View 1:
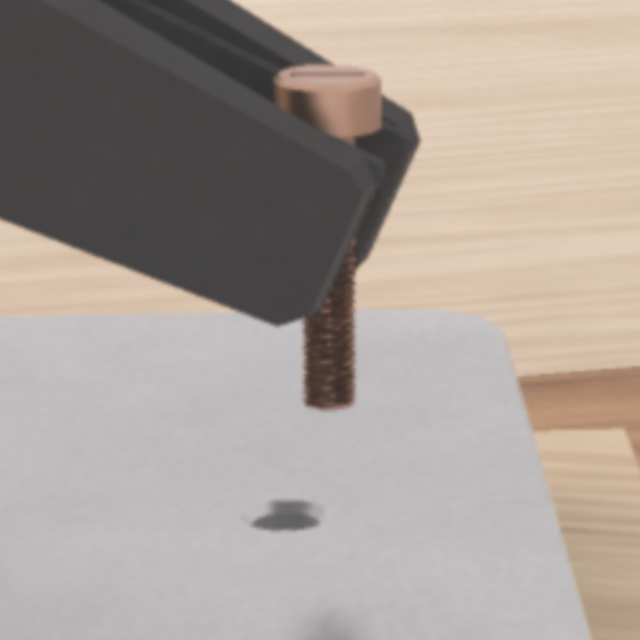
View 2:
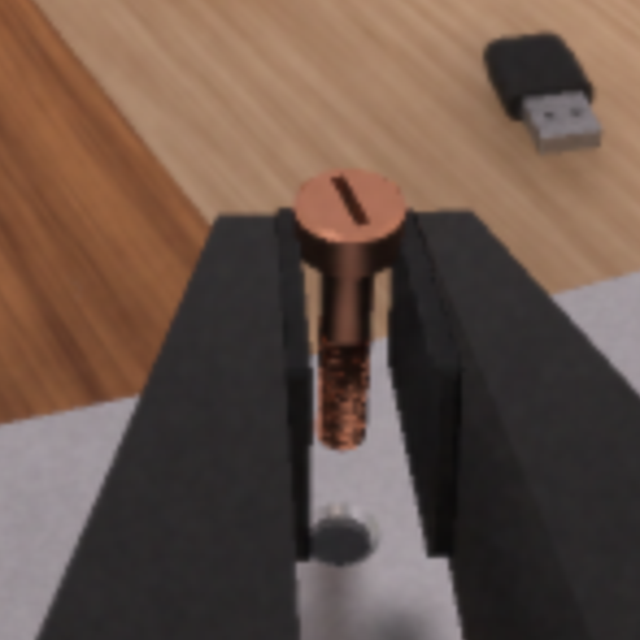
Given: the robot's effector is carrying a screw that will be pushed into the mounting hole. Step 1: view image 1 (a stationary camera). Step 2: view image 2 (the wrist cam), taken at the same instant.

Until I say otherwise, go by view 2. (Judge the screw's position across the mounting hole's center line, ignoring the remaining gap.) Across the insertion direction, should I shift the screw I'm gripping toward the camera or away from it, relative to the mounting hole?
I should shift it toward the camera.
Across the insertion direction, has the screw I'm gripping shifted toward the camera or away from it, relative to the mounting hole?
It has shifted away from the camera.
